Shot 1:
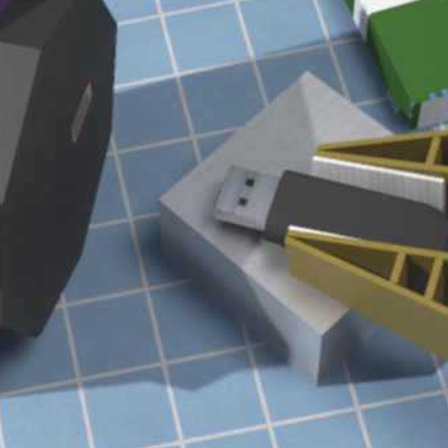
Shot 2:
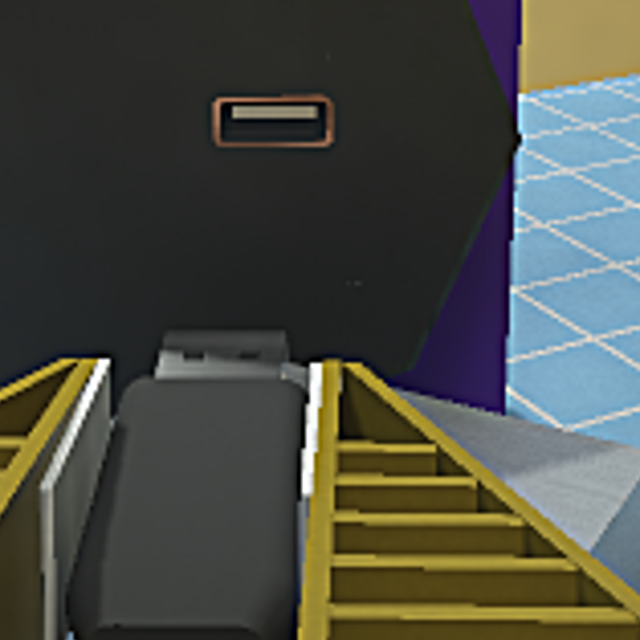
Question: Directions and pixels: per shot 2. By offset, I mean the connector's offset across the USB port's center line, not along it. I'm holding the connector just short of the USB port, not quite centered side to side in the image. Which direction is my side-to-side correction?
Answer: Rightward.

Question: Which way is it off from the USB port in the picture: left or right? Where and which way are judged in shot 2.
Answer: Left

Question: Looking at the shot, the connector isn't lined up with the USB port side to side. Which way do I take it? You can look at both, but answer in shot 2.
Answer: Right

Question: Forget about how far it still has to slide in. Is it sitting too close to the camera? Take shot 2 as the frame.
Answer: No

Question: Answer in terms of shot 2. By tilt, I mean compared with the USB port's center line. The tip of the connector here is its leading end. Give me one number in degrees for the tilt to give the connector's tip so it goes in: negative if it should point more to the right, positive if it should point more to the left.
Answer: +3°
